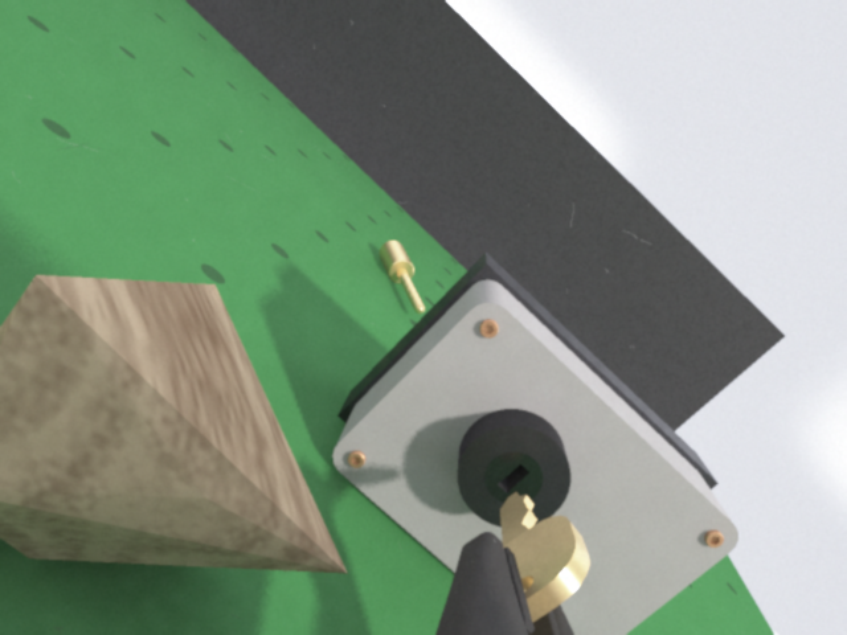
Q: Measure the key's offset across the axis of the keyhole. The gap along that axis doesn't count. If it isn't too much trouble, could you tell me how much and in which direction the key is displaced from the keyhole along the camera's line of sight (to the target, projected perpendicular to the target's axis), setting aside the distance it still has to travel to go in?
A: 0.7 mm toward the camera
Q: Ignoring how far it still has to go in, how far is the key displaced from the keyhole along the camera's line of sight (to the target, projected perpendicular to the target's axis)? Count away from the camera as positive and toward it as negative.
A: -0.7 mm
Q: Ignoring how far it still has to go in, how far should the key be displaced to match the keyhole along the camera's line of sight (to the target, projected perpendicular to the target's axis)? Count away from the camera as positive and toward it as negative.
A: +0.7 mm
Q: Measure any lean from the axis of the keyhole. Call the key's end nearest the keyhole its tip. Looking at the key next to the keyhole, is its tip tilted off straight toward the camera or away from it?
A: Its tip is tilted off away from the camera.
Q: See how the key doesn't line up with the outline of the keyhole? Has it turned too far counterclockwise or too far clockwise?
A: clockwise
